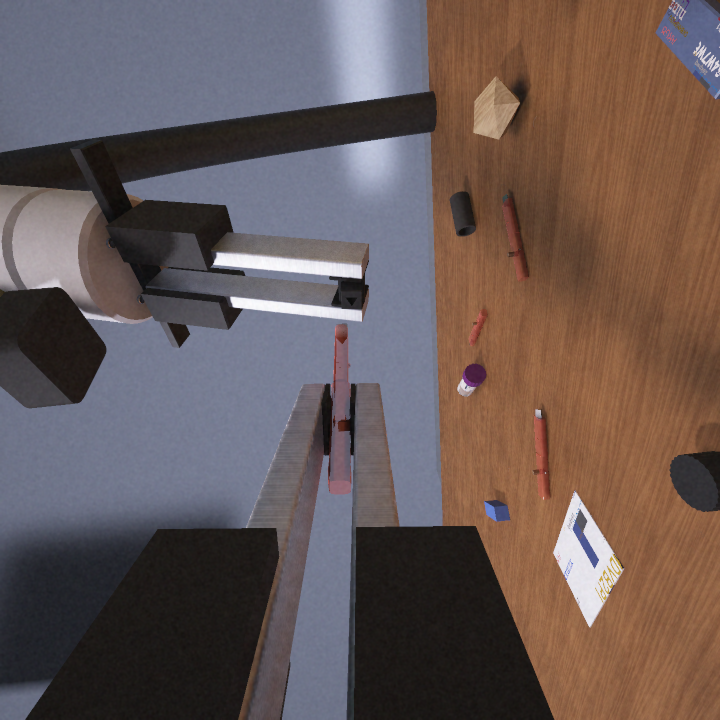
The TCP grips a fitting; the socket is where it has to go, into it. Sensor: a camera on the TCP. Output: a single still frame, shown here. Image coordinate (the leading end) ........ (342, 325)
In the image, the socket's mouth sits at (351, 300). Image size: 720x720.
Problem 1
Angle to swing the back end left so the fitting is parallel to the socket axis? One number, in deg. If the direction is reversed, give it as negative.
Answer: +1
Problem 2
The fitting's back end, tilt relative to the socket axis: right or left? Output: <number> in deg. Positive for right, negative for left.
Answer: +1
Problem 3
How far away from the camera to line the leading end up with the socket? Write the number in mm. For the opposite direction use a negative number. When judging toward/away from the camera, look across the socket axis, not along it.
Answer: -4.0
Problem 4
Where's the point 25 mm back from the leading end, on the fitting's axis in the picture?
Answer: (341, 365)
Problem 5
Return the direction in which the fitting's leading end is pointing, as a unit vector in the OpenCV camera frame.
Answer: [-0.02, -0.70, 0.71]
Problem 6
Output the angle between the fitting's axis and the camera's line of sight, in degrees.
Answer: 40
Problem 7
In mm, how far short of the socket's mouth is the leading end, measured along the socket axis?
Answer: 14.2 mm
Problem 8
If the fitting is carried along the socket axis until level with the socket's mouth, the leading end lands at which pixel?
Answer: (342, 306)
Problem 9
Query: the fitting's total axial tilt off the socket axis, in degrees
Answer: 1
